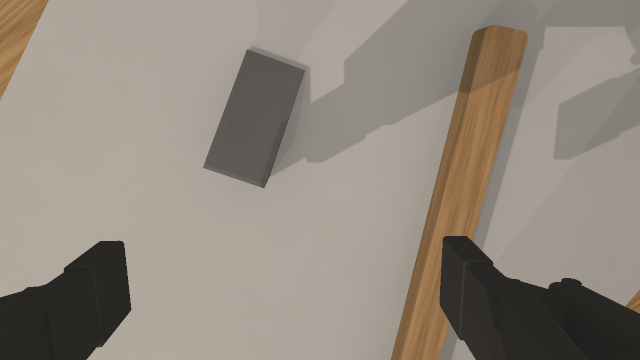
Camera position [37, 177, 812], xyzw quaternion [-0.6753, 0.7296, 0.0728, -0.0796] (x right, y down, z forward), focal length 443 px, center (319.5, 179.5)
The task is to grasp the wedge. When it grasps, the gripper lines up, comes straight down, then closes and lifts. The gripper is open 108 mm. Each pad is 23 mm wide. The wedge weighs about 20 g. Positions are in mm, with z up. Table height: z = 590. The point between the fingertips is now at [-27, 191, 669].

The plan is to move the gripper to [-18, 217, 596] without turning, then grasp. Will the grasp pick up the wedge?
No.
